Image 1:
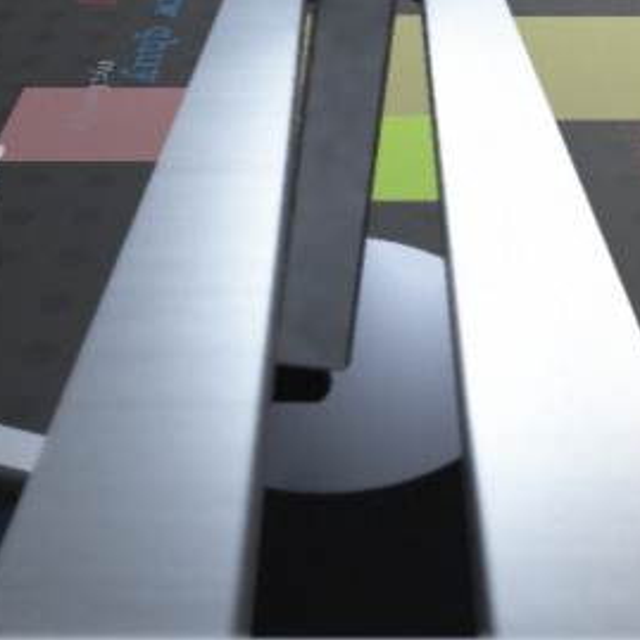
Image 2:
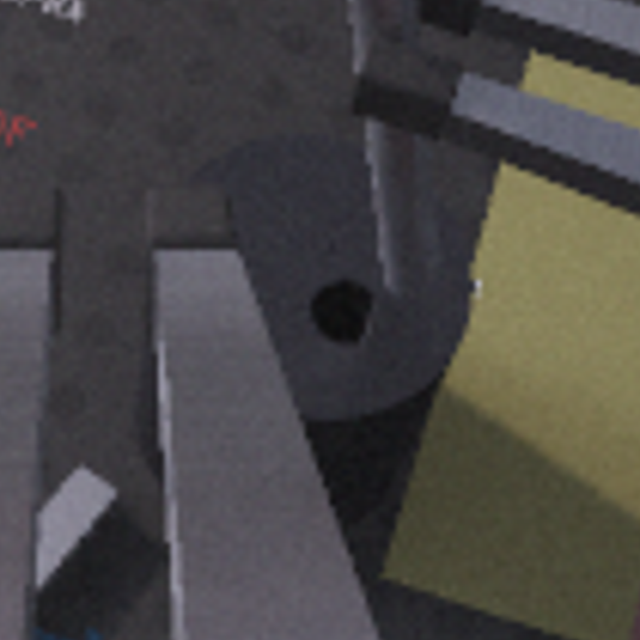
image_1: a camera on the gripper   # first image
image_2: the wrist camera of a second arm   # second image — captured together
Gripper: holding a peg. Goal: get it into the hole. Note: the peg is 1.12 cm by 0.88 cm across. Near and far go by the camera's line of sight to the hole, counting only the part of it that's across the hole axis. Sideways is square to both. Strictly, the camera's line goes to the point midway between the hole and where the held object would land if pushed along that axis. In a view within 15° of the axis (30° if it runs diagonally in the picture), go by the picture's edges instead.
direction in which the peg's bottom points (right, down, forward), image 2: [0.20, 0.65, 0.73]

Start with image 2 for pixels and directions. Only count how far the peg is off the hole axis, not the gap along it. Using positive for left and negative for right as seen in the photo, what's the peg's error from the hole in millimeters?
-9 mm
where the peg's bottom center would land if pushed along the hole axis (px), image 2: [404, 308]
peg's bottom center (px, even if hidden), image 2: [416, 278]
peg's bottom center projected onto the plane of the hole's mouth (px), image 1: [311, 428]

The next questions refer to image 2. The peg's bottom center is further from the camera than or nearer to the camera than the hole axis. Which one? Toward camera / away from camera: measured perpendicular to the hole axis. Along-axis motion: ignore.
further

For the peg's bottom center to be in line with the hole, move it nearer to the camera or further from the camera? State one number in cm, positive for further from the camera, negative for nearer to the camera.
-0.5
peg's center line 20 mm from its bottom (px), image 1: [328, 217]

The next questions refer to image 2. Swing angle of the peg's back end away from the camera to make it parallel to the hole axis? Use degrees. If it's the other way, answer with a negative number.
-7

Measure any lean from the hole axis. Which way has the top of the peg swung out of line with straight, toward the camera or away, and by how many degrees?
Away from the camera, 7°
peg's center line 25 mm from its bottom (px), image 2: [406, 179]
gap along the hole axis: 1.2 cm
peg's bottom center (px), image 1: [309, 360]

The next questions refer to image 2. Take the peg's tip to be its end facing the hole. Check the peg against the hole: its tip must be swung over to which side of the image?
Left

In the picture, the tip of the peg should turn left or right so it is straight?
left

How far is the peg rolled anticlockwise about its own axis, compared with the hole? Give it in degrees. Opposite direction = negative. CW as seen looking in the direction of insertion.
0
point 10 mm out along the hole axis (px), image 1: [284, 325]
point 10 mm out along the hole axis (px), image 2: [357, 285]
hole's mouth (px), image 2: [348, 311]
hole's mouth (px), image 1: [285, 382]

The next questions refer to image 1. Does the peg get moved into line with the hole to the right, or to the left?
left
